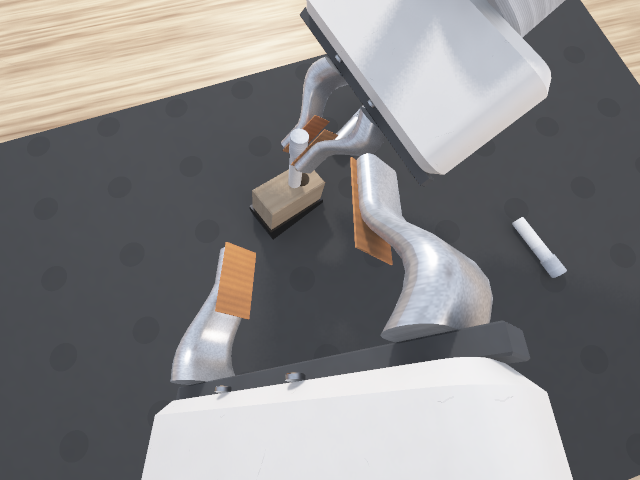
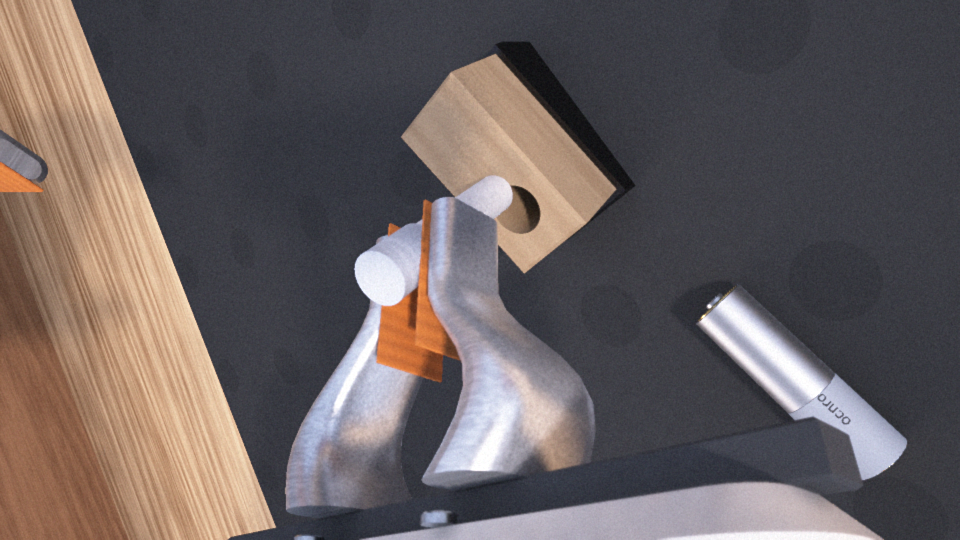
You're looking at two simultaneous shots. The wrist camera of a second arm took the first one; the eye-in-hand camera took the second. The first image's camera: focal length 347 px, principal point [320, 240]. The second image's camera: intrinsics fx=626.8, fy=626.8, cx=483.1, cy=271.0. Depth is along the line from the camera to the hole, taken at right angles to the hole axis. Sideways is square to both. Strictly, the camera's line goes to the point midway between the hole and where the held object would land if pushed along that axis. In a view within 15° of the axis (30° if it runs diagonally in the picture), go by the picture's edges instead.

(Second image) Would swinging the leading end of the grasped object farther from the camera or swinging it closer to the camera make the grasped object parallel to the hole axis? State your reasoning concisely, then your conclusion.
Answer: If it were straight, the grasped object would be seen about 35° from end-on
It's seen about 33° from end-on
Its rear end leans 35 - 33 = 2° closer to the camera, so its leading end points farther from the camera
Final answer: closer

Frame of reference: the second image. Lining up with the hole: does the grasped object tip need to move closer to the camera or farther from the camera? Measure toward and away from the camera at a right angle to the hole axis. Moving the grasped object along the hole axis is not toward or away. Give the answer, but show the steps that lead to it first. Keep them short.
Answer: The second image: leading end at [497, 192], hole at [516, 210]
The first image: leading end at [294, 183], hole at [300, 178]
Let g be the gap along the axis, d the offset away from the second image's camera, and s the offset downward in the second image
s ≈ -6.4 mm
In the second image it looks 0.7 mm out along the axis: 0.56 g + 0.83 d + 0.03 s = 0.7
In the first image it looks -4.1 mm out along the axis: 0.56 g - 0.59 d + 0.58 s = -4.1
Solving: g = 0.3 mm, d = 0.9 mm
Final answer: closer

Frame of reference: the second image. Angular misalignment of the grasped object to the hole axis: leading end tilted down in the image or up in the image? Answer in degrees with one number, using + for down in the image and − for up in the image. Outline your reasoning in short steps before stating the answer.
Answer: Leading end at [497, 192]
30 mm back along its center line: [433, 238]
If it were straight, that would be at [432, 242]
The difference has a component of 2.3 px up in the image
At about 4.83 px/mm, that's 2.3 / 4.83 = 0.5 mm
Its rear end leans asin(0.5 / 30) = 1° that way, so its leading end points down in the image
Final answer: +1

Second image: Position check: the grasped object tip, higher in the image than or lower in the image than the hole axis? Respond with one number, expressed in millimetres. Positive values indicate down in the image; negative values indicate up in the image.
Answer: -6.4

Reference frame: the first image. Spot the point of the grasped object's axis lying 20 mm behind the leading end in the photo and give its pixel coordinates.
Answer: [296, 166]

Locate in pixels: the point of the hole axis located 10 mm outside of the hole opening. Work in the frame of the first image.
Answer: [302, 170]

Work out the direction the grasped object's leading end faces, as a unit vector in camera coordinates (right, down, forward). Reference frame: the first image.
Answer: [-0.13, 0.41, 0.90]

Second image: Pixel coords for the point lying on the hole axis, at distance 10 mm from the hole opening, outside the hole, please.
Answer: [498, 226]

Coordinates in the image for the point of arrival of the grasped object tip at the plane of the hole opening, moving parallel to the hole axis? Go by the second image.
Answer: [497, 191]

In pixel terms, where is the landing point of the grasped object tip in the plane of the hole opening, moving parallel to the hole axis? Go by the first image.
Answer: [294, 183]

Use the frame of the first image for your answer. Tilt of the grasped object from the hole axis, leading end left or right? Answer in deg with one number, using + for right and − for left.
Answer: +2

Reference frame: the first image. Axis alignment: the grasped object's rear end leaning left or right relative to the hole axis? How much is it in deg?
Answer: 2° left
